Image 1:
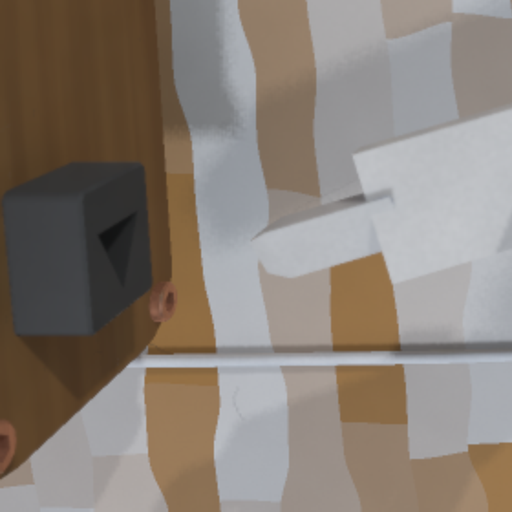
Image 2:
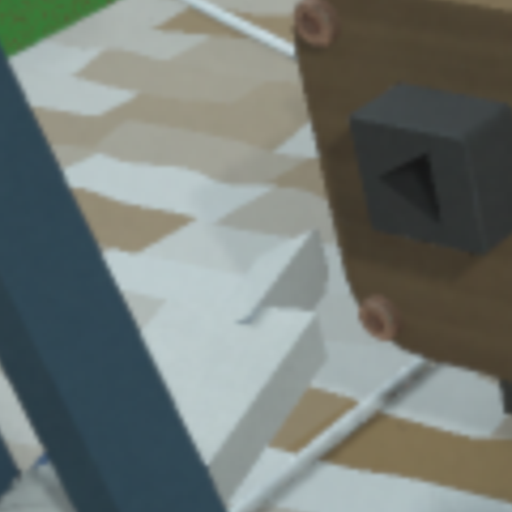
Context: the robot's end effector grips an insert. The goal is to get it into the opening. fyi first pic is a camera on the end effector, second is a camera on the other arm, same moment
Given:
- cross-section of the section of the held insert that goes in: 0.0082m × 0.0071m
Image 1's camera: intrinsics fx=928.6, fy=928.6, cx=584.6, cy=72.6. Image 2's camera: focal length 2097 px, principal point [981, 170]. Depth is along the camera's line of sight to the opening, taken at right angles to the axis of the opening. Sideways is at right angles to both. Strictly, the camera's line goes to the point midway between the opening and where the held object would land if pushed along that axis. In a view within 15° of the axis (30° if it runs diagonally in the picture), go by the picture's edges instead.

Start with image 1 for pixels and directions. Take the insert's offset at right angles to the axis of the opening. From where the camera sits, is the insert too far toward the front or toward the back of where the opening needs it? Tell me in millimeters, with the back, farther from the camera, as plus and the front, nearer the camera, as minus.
-1 mm
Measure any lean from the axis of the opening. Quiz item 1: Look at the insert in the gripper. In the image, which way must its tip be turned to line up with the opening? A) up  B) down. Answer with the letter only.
A
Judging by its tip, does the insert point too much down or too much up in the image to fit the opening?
down
